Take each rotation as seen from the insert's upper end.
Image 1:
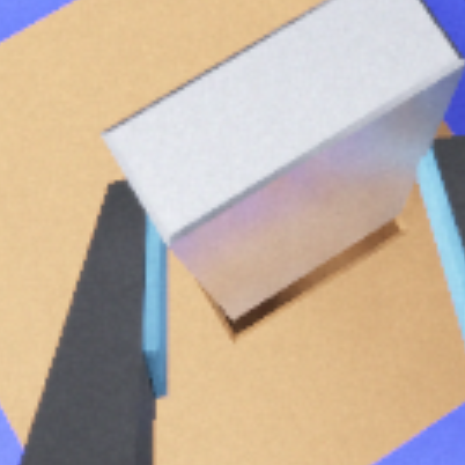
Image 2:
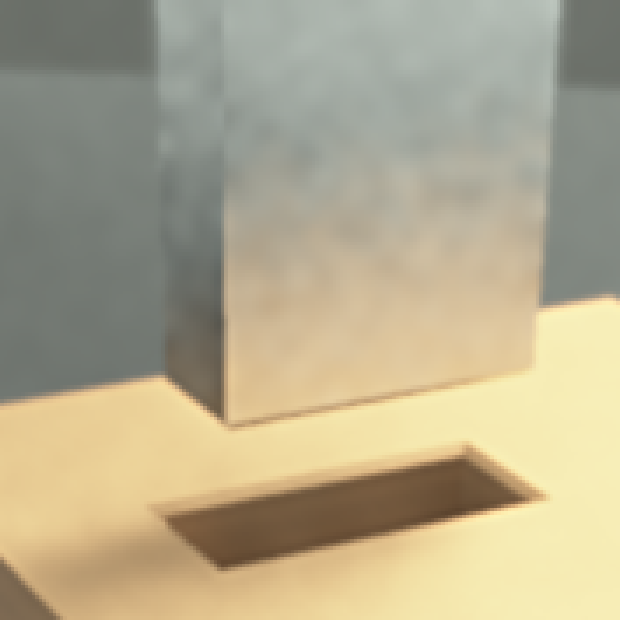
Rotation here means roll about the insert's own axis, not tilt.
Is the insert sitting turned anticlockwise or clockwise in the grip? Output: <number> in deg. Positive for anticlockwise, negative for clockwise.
24
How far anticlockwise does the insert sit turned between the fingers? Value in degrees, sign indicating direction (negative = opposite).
24
